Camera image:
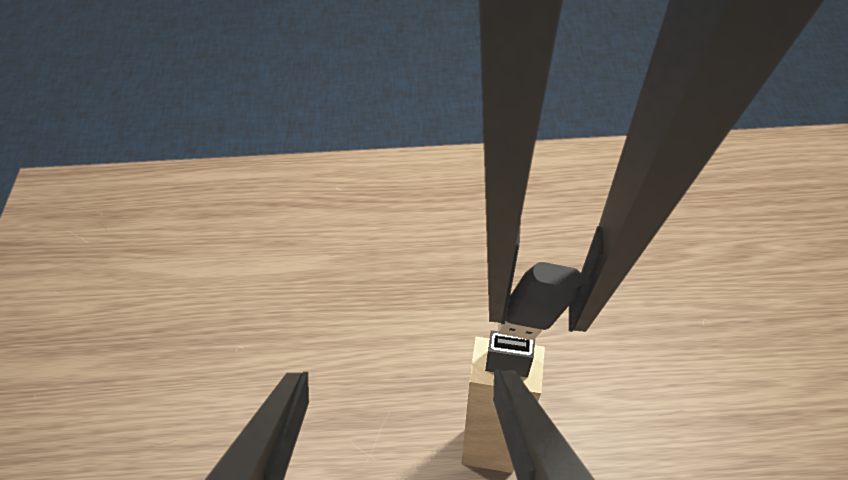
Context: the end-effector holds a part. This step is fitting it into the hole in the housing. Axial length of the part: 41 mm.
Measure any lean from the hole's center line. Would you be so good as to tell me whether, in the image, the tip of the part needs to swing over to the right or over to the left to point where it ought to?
It needs to swing 11° over to the right.
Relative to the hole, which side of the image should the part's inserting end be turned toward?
Right
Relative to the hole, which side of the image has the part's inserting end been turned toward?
Left
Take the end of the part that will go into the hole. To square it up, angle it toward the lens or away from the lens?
Toward the lens
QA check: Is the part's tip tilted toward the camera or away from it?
The tip is tilted 2° away from the camera.
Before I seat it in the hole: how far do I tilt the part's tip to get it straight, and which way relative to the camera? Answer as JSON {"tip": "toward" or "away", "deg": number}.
{"tip": "toward", "deg": 2}
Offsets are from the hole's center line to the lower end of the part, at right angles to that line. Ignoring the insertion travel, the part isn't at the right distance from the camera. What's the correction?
Move it farther from the camera.
